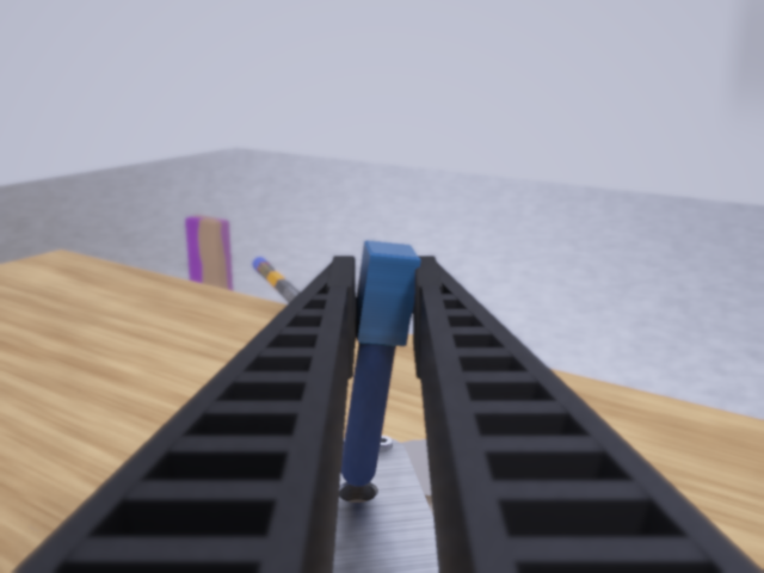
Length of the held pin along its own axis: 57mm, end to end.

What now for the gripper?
Swing the held pin's top 8.2 deg left, pivoting on its tip. Shift the held pin 1.2 mm closer to the camera. Then push it straight in.
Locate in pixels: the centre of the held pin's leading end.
(356, 483)
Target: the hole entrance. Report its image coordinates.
(357, 491)
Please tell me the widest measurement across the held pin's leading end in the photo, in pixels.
16 px
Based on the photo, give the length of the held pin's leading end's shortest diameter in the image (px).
9 px
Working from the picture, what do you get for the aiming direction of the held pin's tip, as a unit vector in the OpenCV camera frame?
[-0.14, 0.94, 0.30]
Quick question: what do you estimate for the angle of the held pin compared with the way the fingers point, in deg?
90.0 deg
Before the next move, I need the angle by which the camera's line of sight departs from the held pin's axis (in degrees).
58.9 deg
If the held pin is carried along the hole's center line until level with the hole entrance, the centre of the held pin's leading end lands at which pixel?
(356, 488)
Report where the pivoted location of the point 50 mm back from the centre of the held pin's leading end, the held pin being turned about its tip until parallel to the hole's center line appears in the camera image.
(353, 277)
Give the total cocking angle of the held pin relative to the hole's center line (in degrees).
8.2 deg
